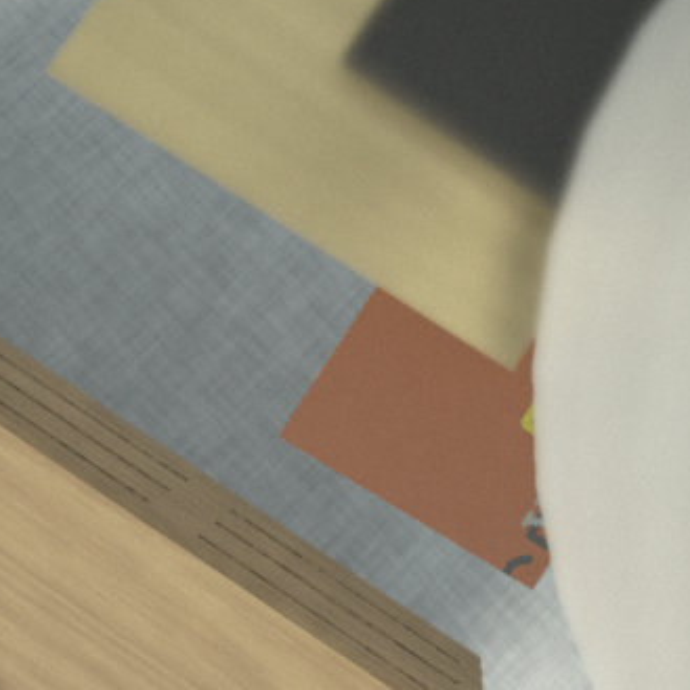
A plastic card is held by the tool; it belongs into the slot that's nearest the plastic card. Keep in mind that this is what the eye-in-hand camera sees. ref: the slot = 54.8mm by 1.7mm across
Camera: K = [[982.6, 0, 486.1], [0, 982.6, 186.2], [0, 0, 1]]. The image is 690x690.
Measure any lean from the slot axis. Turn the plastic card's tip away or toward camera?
toward
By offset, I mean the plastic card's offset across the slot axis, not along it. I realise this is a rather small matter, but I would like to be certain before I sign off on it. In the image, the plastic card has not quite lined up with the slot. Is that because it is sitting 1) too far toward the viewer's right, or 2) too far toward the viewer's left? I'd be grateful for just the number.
1
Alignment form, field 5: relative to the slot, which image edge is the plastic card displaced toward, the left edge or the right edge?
Right edge
